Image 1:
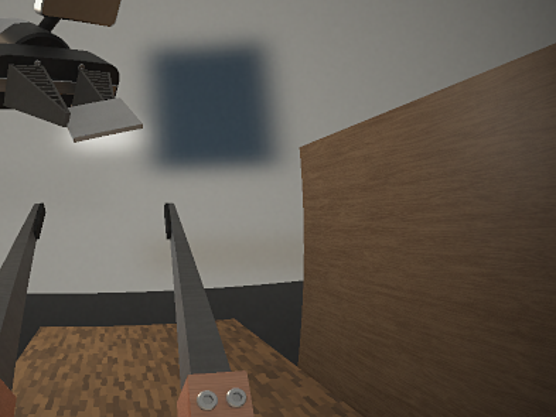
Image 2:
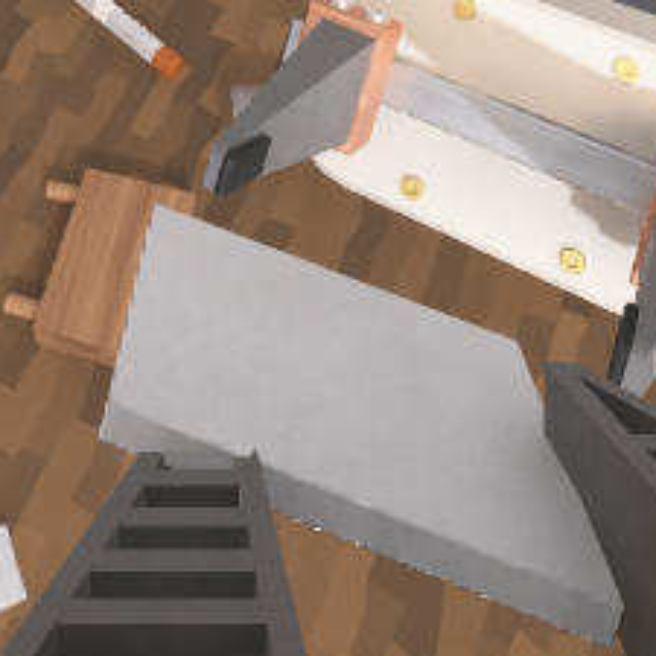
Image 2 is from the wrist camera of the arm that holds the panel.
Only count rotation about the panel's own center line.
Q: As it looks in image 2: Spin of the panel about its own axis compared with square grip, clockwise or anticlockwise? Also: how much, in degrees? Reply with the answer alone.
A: 18° clockwise
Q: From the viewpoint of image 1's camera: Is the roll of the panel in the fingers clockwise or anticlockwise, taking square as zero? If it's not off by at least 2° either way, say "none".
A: Anticlockwise
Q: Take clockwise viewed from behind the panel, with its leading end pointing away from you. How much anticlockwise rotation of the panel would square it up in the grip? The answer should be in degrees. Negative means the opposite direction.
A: 18
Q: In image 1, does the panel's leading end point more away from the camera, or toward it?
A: Toward
